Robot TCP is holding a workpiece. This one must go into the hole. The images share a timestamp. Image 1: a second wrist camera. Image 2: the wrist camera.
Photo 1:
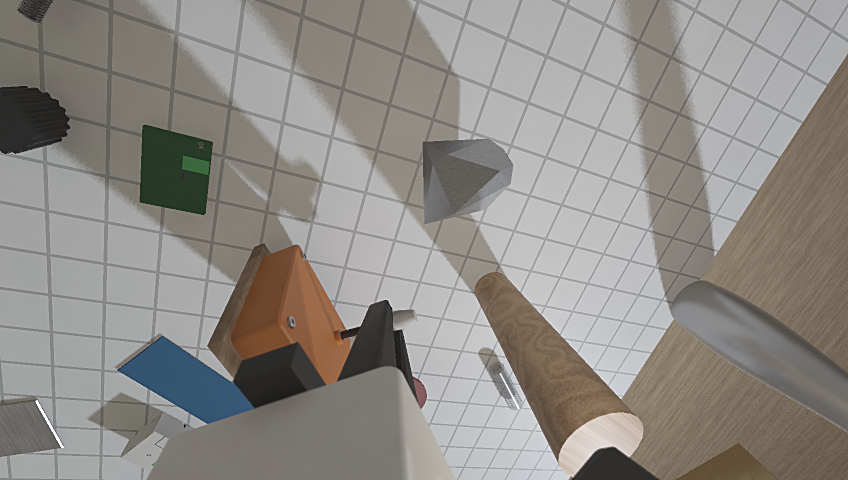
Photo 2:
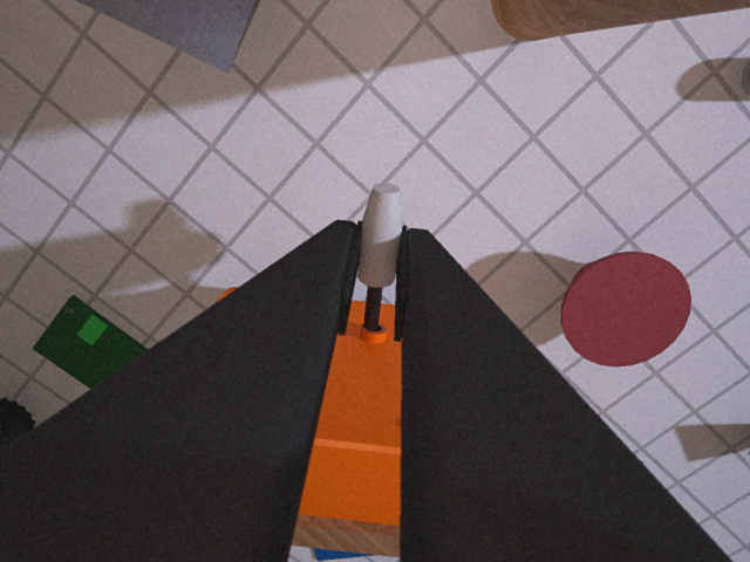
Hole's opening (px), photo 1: (341, 336)
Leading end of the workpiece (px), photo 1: (341, 335)
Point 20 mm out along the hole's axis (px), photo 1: (383, 319)
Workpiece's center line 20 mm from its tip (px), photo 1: (383, 324)
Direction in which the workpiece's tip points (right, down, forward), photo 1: [-0.95, 0.28, 0.14]
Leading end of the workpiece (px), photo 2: (370, 327)
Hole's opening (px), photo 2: (374, 328)
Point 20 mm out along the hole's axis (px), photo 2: (383, 247)
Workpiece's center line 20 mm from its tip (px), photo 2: (379, 253)
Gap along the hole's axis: 0.4 mm
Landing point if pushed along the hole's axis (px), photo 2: (370, 328)
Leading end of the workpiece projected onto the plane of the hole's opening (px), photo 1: (340, 335)
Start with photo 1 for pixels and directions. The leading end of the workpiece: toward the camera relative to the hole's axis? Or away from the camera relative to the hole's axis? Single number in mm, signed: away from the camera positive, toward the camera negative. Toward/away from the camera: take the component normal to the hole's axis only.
-1.0
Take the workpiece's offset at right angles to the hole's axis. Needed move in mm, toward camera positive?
-1.0 mm
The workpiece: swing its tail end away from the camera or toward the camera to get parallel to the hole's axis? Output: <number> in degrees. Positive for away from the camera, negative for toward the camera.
9
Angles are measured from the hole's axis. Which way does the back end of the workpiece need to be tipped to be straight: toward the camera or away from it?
The back end needs to be tipped away from the camera.
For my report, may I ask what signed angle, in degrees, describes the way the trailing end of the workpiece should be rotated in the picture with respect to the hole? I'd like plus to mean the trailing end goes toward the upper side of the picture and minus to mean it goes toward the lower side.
+6°
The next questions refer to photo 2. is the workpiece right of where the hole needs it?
no
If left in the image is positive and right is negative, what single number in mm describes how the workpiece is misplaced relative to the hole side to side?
+0.8 mm
